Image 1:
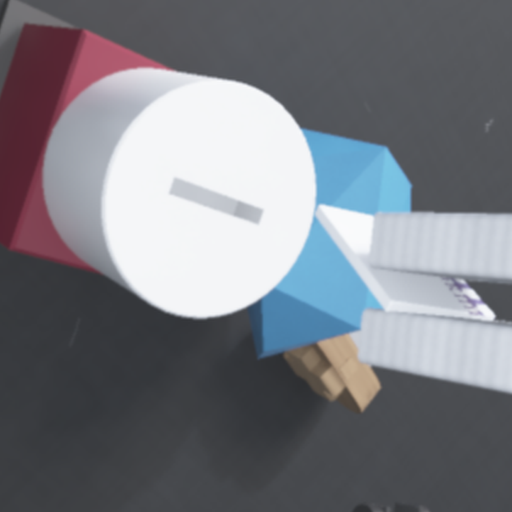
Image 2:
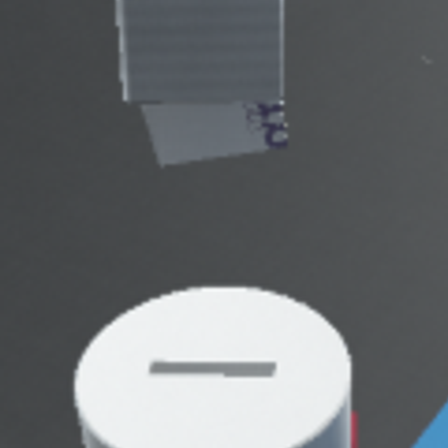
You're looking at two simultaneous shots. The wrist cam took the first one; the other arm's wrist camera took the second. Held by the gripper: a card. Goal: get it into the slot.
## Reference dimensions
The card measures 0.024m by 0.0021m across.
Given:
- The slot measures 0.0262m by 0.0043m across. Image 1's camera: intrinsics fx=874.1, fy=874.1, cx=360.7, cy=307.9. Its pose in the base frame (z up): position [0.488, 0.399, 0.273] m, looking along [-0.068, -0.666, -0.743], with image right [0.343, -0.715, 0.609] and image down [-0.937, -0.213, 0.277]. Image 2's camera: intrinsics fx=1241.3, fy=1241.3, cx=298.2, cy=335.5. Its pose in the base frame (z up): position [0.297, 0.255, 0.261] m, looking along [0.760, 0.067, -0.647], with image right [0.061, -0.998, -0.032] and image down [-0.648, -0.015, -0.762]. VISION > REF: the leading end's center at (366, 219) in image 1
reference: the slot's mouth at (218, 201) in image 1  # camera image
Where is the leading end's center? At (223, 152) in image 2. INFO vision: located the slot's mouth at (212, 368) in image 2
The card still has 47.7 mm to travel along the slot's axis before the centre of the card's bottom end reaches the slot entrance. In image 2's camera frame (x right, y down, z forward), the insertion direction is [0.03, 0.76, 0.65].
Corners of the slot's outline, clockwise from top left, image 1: (174, 176), (264, 209), (258, 225), (167, 193)
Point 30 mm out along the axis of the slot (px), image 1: (287, 228)
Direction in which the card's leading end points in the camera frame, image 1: [-0.42, -0.59, 0.69]
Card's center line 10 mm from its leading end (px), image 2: (215, 118)
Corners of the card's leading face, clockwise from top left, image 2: (159, 157), (286, 138), (288, 147), (160, 166)
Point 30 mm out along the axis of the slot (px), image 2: (200, 251)
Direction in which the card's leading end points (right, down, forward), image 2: [0.09, 0.48, 0.87]
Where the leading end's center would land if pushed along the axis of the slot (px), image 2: (239, 346)
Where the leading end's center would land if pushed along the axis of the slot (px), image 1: (245, 180)
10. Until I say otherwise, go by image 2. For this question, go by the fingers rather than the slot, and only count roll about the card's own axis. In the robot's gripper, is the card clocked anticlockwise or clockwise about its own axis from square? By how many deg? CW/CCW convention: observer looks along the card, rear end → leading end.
3° clockwise
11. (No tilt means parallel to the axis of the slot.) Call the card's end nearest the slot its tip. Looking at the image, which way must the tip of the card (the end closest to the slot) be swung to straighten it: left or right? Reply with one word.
left
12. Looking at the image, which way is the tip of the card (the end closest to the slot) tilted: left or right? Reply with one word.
right
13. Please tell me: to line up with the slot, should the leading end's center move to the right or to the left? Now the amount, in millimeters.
6.1 mm left
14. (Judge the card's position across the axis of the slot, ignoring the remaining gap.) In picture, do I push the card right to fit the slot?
No
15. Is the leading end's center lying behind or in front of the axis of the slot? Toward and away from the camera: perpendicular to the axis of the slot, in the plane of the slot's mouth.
Behind
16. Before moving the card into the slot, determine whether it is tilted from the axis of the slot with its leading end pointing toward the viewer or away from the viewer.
Away
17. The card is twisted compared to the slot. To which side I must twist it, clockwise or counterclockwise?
Clockwise
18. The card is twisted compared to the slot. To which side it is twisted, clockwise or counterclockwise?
Counterclockwise
